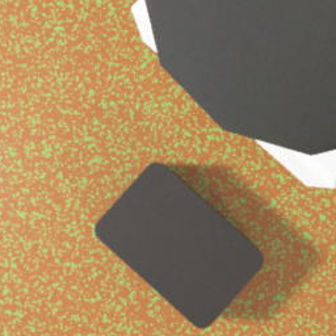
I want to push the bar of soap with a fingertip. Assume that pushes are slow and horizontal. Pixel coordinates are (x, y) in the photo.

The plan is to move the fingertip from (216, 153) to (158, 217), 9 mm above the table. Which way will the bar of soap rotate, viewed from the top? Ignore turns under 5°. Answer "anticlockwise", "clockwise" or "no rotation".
anticlockwise
